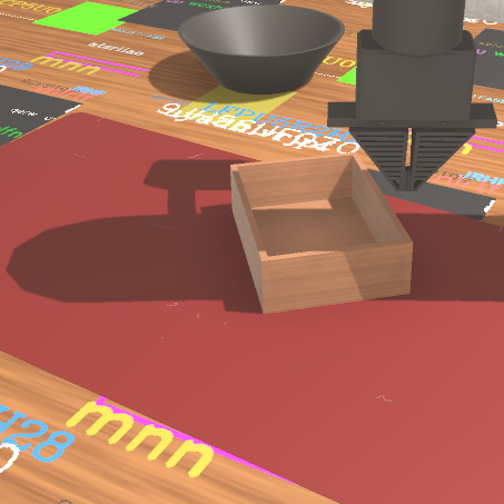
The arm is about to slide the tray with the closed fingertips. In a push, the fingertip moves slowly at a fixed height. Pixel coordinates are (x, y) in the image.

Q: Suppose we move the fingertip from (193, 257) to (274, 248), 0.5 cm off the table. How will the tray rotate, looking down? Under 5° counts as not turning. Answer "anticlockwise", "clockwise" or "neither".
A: neither
